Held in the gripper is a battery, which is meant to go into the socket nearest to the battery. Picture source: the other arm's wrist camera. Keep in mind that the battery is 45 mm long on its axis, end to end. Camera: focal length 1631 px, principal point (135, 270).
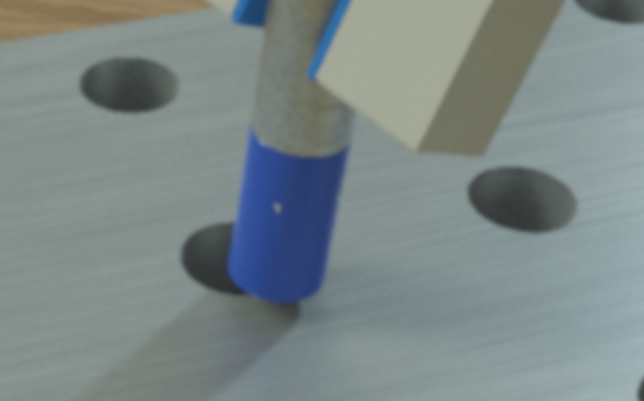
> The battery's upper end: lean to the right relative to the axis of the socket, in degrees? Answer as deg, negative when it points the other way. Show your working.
Tip at (276, 274)
30 mm back along its center line: (317, 33)
If it were straight, that would be at (302, 38)
The difference has a component of 14.5 px to the right
At about 10.34 px/mm, that's 14.5 / 10.34 = 1.4 mm
Its upper end leans asin(1.4 / 30) = 3° that way, so its tip points to the left
Final answer: 3

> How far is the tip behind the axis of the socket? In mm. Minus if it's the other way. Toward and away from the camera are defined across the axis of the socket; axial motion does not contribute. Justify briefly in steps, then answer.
Tip at (276, 274), socket at (237, 257)
Gap along the axis ≈ 2.1 mm
Pushed straight in, it lands at (274, 288)
Its miss has a component of 26.9 px toward the viewer
Scale that way ≈ 5.8 px/mm
Offset = 26.9 / 5.8 = 4.6 mm
Final answer: -4.6

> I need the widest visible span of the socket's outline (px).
116 px

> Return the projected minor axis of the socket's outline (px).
73 px

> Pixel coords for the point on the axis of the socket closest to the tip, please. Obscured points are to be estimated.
(239, 243)

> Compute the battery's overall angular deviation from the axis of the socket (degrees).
4°
